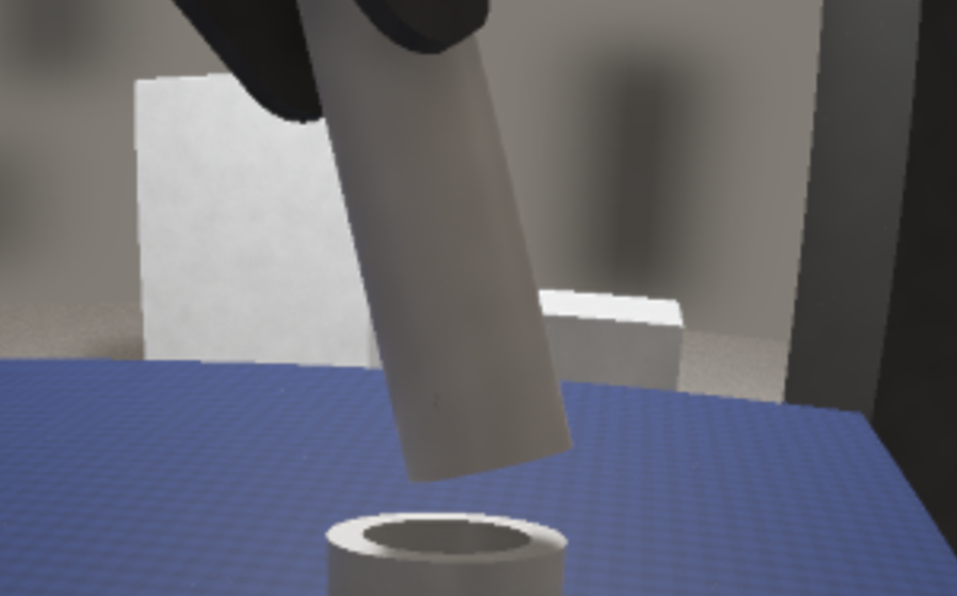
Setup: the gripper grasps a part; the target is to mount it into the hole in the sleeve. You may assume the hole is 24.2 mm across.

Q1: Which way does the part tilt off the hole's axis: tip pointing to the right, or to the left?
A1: right
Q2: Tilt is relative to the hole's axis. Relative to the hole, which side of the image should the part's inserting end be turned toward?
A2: Left
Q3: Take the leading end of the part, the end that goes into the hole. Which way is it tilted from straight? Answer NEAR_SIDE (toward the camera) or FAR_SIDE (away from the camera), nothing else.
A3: NEAR_SIDE
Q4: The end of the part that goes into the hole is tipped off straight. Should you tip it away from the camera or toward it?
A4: away
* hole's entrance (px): (446, 535)
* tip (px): (490, 463)
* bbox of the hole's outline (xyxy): [362, 518, 531, 554]
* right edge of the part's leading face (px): (572, 446)
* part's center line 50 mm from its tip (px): (413, 126)
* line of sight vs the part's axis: 86°
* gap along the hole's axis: 0.0102 m
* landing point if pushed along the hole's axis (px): (488, 533)
